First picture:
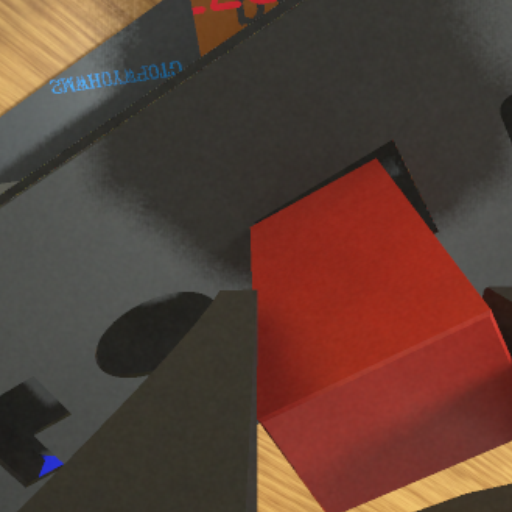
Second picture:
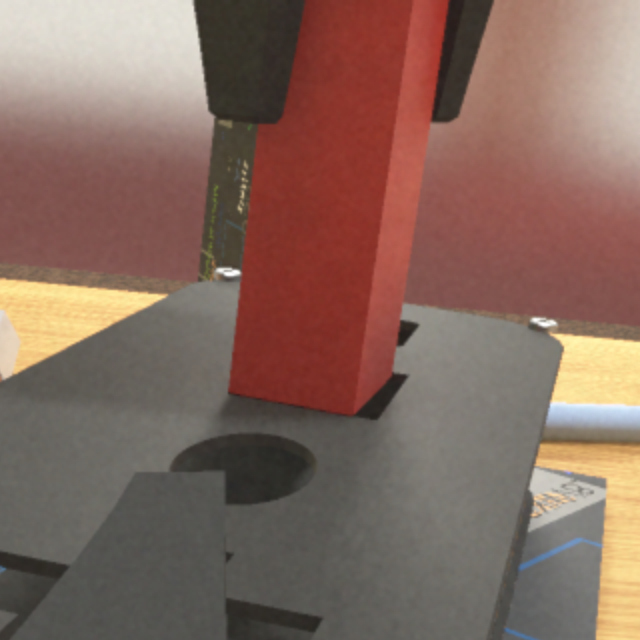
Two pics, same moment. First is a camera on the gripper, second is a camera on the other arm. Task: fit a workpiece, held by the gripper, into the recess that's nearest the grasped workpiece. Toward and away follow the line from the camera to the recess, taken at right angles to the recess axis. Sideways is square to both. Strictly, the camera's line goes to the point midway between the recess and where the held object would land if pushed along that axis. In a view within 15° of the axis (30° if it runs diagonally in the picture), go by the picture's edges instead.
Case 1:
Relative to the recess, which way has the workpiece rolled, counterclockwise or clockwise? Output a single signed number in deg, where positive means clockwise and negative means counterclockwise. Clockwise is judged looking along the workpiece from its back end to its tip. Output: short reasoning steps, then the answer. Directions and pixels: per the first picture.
Across its tip, its midline runs from (273, 261) to (392, 198)
Matched to the recess, that would run from (275, 263) to (391, 196)
So it's rolled about 2° clockwise
Final answer: 2
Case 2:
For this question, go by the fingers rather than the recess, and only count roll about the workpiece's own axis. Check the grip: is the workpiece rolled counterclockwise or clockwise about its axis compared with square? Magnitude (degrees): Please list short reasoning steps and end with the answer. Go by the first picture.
Across its tip, its midline runs from (273, 261) to (392, 198)
Square in the fingers, that would run from (265, 232) to (398, 229)
So it's rolled about 29° counterclockwise
Final answer: 29° counterclockwise
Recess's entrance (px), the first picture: (346, 227)
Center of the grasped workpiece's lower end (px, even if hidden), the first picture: (332, 231)
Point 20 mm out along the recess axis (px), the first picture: (361, 262)
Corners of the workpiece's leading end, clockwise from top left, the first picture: (252, 227), (374, 160), (409, 234), (293, 294)
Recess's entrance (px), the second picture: (323, 384)
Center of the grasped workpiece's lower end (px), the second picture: (313, 386)
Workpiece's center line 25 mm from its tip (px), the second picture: (333, 238)
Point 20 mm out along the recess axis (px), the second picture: (339, 268)
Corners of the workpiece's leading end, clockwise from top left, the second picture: (231, 394), (281, 359), (388, 378), (350, 417)
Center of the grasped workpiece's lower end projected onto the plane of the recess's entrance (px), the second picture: (313, 387)
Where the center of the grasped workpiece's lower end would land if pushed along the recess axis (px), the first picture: (331, 230)
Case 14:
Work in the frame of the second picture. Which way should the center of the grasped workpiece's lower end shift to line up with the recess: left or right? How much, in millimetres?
1.6 mm right
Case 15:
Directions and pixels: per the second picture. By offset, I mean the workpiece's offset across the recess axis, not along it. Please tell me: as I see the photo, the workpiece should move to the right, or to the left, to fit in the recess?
To the right
